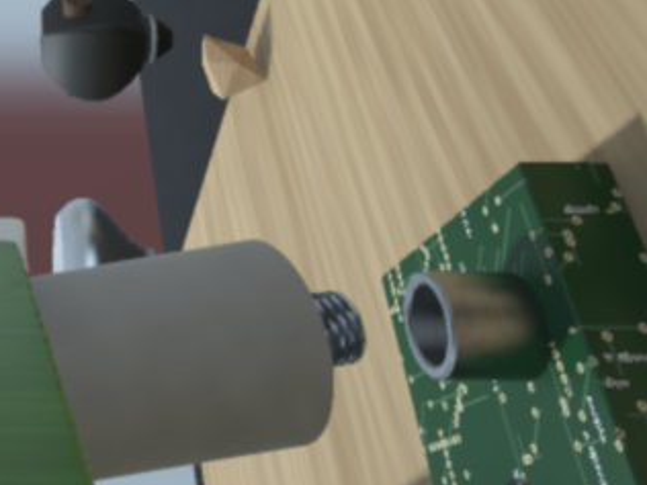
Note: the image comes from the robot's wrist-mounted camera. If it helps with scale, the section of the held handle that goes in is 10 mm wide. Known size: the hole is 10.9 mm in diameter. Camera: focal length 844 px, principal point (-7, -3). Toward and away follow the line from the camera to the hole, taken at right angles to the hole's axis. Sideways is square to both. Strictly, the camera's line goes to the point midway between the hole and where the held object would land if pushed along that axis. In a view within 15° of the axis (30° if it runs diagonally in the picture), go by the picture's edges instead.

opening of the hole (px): (426, 324)
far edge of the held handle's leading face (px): (323, 327)
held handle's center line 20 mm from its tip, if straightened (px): (199, 324)
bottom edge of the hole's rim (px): (433, 366)
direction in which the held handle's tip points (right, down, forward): [0.96, -0.04, 0.27]
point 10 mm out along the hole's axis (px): (355, 323)
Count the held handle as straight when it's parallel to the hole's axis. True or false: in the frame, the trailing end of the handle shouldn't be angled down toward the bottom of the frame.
True
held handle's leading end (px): (343, 326)
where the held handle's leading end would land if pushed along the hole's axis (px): (432, 327)
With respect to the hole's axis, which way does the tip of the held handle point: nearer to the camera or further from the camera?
further
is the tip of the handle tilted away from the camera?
yes
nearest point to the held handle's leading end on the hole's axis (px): (338, 322)
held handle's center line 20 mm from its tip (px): (215, 347)
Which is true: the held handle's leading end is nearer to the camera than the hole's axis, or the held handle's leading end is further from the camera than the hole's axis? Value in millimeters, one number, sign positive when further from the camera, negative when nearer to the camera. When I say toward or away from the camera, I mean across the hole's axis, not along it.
-1.6
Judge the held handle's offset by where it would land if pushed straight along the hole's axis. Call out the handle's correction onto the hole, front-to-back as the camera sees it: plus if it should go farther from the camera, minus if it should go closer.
+1.6 mm
